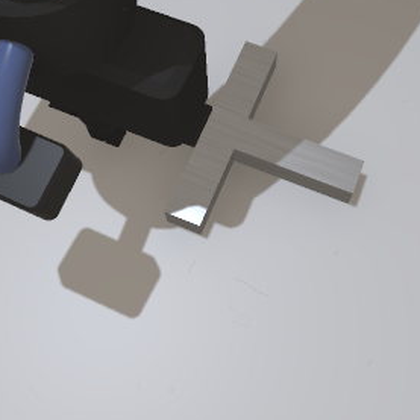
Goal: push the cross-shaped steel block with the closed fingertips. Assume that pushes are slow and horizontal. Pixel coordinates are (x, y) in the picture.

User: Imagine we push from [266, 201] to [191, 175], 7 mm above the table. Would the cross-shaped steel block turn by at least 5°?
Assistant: Yes
